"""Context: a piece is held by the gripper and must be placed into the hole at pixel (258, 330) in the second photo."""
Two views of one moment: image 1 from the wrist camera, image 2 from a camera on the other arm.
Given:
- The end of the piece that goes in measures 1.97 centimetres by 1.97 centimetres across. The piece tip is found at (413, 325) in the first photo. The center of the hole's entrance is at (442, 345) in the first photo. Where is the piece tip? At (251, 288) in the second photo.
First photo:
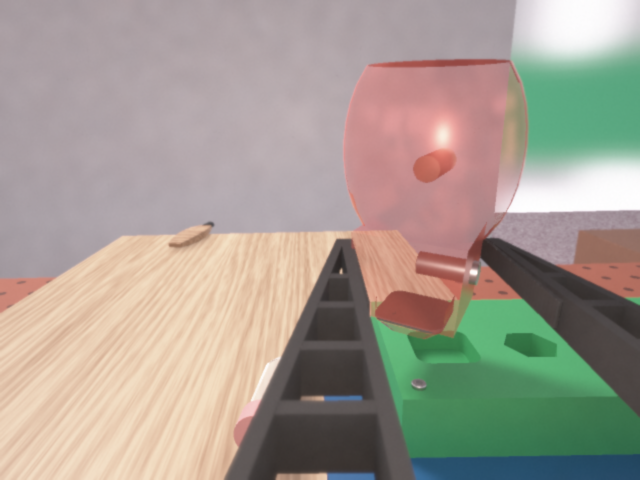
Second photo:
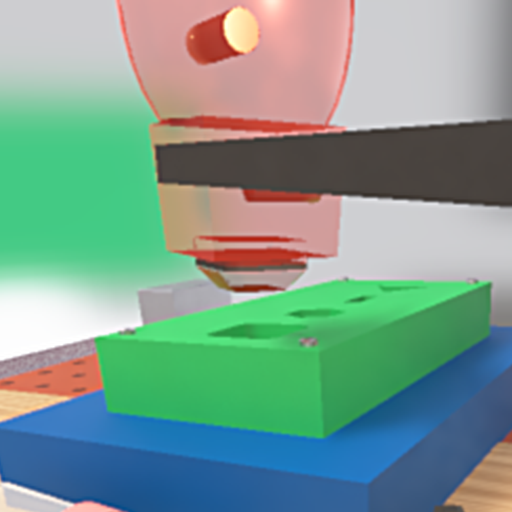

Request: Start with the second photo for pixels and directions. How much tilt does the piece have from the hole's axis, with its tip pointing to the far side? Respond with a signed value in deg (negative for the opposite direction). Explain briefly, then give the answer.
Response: Tip at (251, 288)
50 mm back along its center line: (241, 10)
If it were straight, that would be at (227, 11)
The difference has a component of 1.5 px to the near side
At about 1.36 px/mm, that's 1.5 / 1.36 = 1.1 mm
Its top leans asin(1.1 / 50) = 1° that way, so its tip points to the far side
Answer: +1

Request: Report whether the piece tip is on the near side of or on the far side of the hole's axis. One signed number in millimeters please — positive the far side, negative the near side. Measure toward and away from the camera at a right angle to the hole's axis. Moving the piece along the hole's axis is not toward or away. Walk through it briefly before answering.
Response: The second photo: tip at (251, 288), hole at (258, 330)
The first photo: tip at (413, 325), hole at (442, 345)
Let g be the gap along the axis, d the offset away from the second photo's camera, and s the offset to the right in the second photo
s ≈ -0.7 mm
In the second photo it looks 8.9 mm out along the axis: 0.99 g + 0.16 d = 8.9
In the first photo it looks -8.6 mm across the axis (right is positive): 0.6 d + 0.8 s = -8.6
Solving: g = 11.2 mm, d = -13.4 mm
Answer: -13.4

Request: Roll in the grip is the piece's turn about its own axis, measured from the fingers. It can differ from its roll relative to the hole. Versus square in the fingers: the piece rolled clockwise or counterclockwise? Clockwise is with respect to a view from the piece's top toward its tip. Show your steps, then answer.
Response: Across its tip, its midline runs from (226, 290) to (276, 287)
Square in the fingers, that would run from (235, 291) to (267, 285)
So it's rolled about 30° clockwise
Answer: Clockwise

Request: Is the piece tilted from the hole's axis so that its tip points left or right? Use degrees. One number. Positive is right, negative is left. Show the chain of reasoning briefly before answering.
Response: Tip at (251, 288)
50 mm back along its center line: (241, 10)
If it were straight, that would be at (227, 11)
The difference has a component of 14.2 px right
At about 5.36 px/mm, that's 14.2 / 5.36 = 2.6 mm
Its top leans asin(2.6 / 50) = 3° that way, so its tip points left
Answer: -3

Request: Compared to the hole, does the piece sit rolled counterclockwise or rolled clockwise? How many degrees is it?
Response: 30 degrees clockwise
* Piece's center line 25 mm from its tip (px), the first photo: (419, 247)
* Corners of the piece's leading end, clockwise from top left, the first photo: (400, 311), (438, 321), (428, 340), (387, 329)
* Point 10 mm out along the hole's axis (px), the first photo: (444, 317)
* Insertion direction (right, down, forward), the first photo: [0.01, 0.96, 0.27]
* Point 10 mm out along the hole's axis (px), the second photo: (254, 287)
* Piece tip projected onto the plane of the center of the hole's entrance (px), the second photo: (256, 340)
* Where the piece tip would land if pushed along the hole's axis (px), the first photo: (411, 358)
